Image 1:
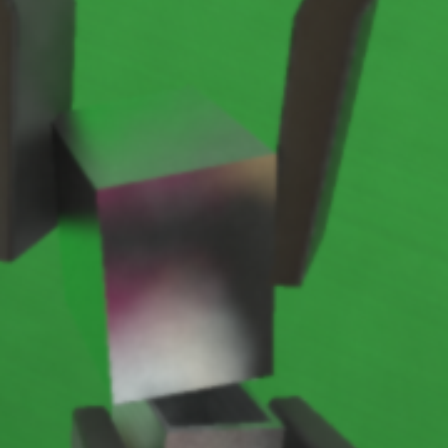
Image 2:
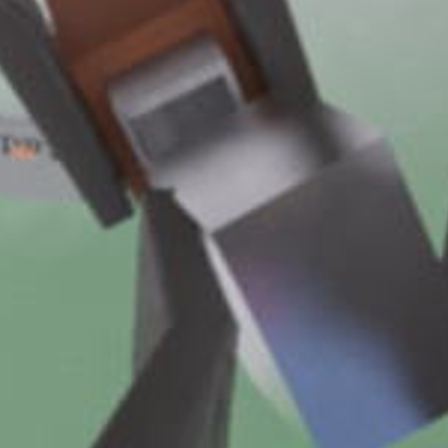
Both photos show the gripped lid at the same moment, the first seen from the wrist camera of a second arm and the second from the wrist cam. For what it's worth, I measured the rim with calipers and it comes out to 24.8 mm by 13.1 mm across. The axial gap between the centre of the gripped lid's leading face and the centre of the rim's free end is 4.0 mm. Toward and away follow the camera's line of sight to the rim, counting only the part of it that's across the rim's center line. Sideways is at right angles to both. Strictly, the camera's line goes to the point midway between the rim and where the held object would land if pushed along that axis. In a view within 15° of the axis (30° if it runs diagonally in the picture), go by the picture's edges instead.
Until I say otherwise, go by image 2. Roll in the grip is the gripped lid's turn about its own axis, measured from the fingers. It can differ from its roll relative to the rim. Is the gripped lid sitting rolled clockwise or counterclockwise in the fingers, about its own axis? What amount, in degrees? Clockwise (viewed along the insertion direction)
28 degrees counterclockwise

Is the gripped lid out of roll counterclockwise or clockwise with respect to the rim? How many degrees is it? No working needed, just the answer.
0 degrees

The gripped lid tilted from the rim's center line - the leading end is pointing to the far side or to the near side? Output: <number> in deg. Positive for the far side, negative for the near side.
5

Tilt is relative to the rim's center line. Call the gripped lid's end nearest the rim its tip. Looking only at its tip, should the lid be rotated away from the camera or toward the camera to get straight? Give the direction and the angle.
Toward the camera, 5°

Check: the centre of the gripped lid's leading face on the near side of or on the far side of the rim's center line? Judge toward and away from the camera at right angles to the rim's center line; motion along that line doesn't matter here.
far side

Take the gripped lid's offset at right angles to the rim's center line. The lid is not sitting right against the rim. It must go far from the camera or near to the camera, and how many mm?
Near to the camera, by 7.6 mm.

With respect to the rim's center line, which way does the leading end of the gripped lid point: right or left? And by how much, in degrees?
9 degrees left
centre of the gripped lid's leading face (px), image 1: (159, 336)
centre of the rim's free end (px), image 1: (193, 388)
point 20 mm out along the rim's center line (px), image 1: (210, 222)
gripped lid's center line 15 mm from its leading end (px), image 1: (153, 222)
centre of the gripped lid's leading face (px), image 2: (266, 233)
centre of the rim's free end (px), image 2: (213, 176)
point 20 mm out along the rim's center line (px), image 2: (254, 256)
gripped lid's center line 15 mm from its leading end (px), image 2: (316, 277)
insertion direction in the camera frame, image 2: [-0.02, -0.49, 0.87]
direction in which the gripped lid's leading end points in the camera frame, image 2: [-0.11, -0.34, 0.93]
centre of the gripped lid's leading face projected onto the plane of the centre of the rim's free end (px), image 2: (258, 218)
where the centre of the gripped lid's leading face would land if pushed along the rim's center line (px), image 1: (157, 366)

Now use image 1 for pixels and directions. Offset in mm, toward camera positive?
-6.5 mm
